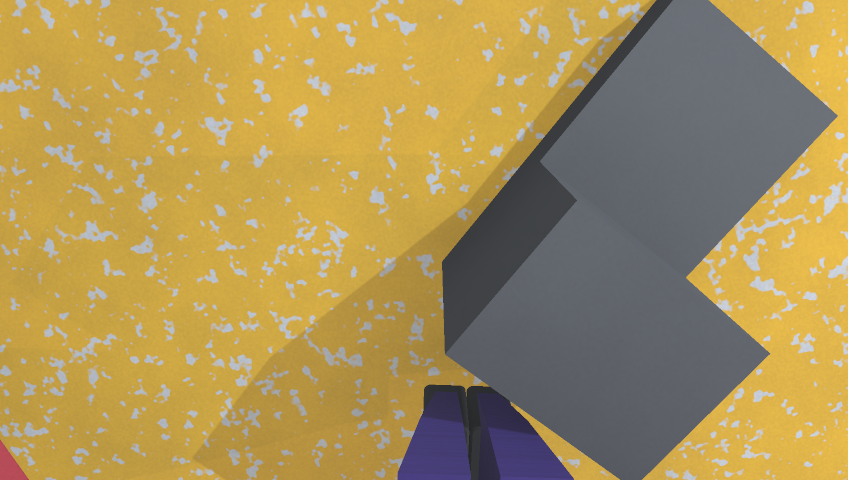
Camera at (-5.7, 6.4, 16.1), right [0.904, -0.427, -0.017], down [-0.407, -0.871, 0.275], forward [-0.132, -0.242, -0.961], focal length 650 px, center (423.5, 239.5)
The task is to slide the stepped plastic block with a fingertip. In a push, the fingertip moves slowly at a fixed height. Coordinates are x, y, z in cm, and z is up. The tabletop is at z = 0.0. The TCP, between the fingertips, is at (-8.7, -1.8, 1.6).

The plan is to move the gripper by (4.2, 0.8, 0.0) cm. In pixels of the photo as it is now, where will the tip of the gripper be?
(612, 320)

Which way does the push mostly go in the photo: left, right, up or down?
right

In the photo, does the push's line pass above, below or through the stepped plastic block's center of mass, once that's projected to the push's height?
Below it

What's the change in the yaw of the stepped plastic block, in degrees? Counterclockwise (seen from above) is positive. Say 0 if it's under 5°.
30
